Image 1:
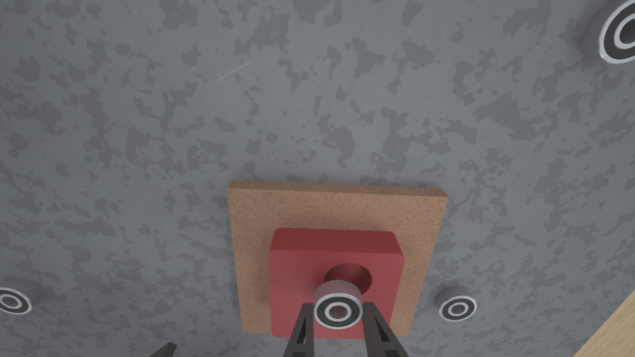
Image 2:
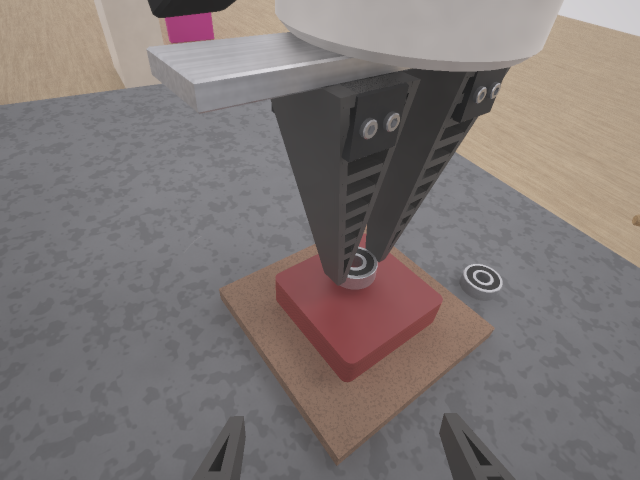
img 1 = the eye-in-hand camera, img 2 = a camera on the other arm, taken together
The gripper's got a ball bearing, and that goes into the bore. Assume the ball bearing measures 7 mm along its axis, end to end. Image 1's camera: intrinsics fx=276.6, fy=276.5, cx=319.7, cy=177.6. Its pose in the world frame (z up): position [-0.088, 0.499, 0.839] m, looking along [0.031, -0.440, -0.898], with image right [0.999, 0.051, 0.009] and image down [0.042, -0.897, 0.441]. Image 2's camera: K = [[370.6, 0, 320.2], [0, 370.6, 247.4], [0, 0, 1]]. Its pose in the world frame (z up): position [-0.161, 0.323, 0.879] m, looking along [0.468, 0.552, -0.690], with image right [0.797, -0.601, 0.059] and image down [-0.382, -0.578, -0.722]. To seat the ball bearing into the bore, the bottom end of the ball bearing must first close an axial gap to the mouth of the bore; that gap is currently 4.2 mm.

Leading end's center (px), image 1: (337, 298)
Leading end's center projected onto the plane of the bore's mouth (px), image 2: (351, 278)
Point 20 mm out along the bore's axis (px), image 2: (356, 236)
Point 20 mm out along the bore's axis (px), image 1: (353, 323)
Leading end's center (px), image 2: (353, 272)
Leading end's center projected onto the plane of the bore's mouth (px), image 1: (336, 290)
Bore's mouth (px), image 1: (347, 281)

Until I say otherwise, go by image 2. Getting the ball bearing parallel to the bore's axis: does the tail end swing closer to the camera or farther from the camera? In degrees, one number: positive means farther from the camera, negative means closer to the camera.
-1
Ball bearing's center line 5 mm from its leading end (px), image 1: (337, 307)
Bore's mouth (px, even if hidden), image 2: (351, 267)
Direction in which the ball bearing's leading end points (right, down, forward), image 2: [-0.03, 0.73, 0.68]
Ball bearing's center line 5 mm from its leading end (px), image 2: (354, 264)

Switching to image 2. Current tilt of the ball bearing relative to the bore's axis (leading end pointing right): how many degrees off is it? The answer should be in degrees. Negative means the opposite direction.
2

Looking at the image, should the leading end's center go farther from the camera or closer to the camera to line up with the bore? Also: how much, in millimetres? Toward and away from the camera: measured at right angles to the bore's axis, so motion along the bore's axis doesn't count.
Farther, 7.0 mm

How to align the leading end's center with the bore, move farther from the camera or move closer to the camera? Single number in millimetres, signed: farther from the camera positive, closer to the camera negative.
7.0
